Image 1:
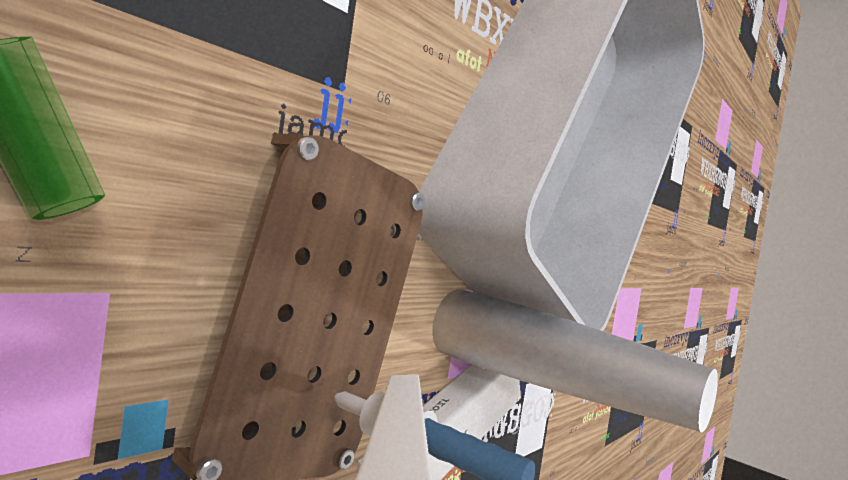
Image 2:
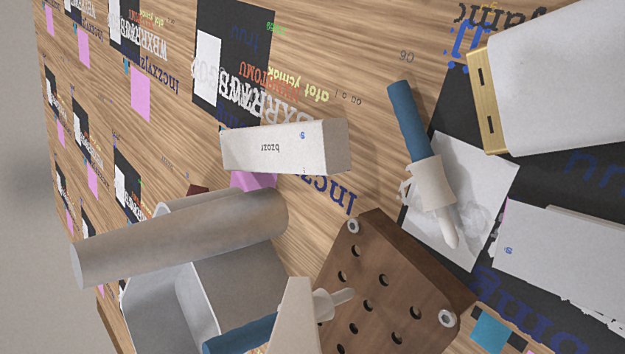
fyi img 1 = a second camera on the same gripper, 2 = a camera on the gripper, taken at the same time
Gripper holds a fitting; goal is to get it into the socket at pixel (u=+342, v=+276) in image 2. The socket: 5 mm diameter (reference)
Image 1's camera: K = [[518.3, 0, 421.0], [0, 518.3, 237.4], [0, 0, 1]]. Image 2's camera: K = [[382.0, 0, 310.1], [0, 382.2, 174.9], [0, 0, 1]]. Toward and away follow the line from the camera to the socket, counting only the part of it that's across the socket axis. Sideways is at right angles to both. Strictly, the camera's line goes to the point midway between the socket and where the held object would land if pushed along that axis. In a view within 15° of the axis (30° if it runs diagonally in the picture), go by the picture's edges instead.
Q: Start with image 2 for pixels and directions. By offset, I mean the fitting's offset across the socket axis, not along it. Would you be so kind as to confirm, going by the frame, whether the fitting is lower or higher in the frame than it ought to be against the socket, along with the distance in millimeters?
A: Lower, 7.2 mm
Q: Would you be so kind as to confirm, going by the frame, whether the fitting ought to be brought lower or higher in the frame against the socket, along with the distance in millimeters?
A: Higher, 7.2 mm
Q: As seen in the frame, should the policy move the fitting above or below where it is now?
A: Above
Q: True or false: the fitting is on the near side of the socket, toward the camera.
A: True
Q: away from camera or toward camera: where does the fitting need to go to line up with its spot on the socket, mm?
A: away from camera, 8.2 mm
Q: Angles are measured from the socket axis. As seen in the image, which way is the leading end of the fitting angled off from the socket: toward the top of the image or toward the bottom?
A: bottom
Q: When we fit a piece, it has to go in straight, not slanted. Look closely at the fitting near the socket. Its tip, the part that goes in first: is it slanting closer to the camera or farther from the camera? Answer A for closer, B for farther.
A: A
